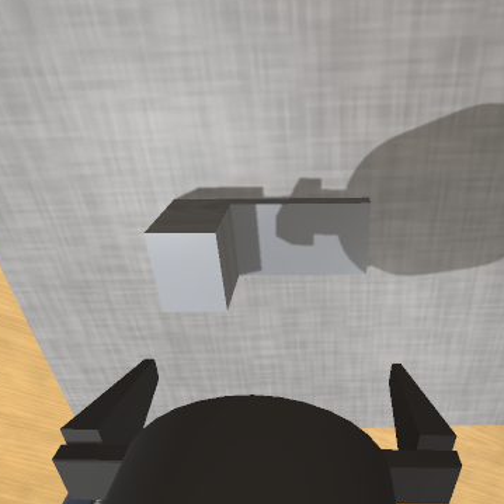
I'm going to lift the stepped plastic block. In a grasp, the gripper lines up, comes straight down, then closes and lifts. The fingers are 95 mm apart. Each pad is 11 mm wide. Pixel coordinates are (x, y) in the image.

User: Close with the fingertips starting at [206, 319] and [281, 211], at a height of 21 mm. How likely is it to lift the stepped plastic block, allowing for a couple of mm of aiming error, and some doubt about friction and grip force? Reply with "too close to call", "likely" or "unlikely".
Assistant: unlikely
